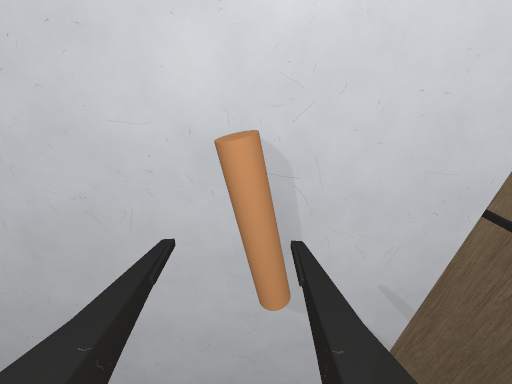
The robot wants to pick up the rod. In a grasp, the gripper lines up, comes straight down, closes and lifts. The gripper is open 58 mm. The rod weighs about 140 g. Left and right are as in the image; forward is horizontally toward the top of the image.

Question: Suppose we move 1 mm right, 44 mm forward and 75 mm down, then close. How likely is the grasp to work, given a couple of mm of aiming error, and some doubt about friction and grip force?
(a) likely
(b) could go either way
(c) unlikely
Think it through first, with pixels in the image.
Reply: Open fingertips: [201, 130] and [280, 131]
Their height above the table: 16 mm
Way in: clear.
The fingers overlap it by 16 mm from their tips.
They only catch its edge, so the first finger pushes it aside.
Answer: c

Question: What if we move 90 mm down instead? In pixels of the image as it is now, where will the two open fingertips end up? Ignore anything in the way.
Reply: [209, 178] and [275, 179]

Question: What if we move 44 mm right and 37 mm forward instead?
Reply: [264, 171] and [397, 174]

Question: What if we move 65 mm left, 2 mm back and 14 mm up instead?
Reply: [19, 264] and [149, 266]

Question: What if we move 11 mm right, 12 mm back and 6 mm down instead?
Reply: [203, 252] and [307, 254]
